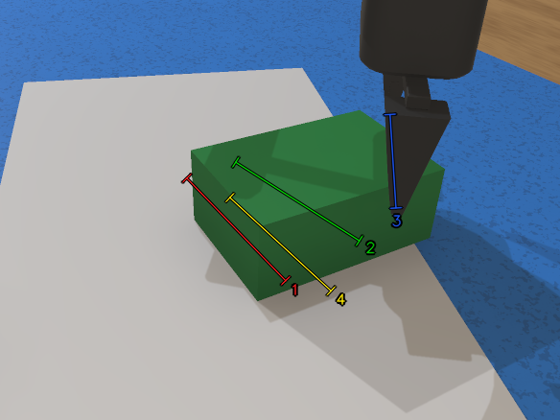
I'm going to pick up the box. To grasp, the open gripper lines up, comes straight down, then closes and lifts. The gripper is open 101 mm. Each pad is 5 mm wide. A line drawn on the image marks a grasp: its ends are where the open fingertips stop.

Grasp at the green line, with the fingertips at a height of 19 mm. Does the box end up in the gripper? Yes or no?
Yes
